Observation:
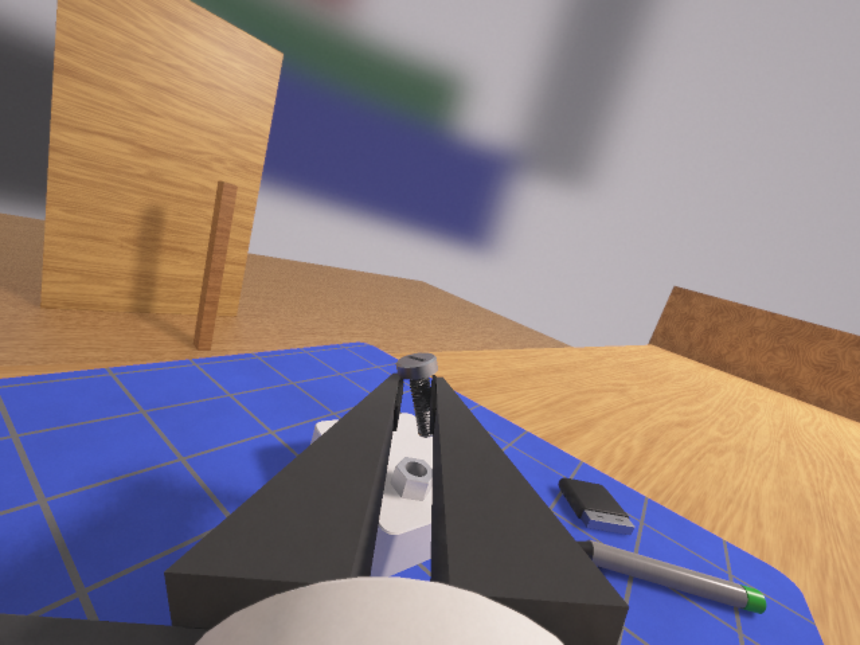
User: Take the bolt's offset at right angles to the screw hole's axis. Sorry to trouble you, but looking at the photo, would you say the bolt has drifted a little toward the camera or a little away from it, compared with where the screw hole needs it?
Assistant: away

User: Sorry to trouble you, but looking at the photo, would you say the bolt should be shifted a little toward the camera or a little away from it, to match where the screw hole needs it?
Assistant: toward

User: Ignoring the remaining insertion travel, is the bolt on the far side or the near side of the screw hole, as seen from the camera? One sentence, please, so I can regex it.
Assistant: It is on the far side.

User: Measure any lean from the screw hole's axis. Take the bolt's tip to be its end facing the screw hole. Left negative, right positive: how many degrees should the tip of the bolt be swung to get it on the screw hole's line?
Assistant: -25°
